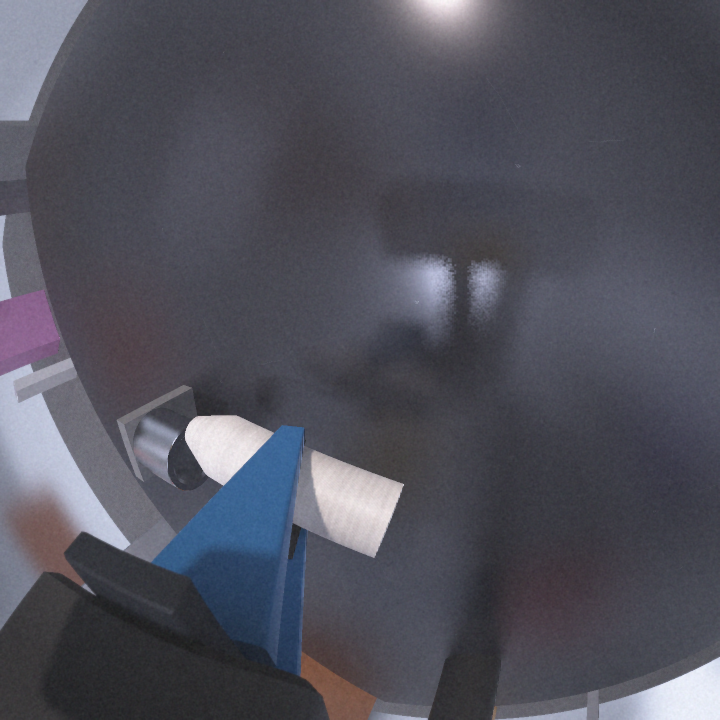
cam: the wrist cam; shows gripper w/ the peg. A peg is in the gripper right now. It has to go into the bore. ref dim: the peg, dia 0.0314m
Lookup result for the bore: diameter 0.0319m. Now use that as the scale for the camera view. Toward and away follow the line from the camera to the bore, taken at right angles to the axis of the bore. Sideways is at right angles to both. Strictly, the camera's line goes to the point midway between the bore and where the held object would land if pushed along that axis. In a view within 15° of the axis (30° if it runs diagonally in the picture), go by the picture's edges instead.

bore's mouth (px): (194, 457)
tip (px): (196, 431)
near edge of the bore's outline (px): (178, 450)
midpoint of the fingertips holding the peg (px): (296, 470)
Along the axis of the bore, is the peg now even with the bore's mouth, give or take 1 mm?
no
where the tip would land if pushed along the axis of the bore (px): (163, 416)
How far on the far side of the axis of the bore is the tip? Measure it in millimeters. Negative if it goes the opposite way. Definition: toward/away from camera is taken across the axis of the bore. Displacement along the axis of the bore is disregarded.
-36.8
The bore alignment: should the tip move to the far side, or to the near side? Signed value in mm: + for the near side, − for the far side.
-36.8
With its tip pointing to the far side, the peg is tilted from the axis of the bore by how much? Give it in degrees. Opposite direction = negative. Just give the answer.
-6
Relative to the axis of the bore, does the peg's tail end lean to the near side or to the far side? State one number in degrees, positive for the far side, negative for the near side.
6
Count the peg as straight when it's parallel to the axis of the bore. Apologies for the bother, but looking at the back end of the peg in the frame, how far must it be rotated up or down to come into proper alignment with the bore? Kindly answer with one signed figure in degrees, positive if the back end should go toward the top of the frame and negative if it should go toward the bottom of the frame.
+5°
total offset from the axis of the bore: 39.3 mm
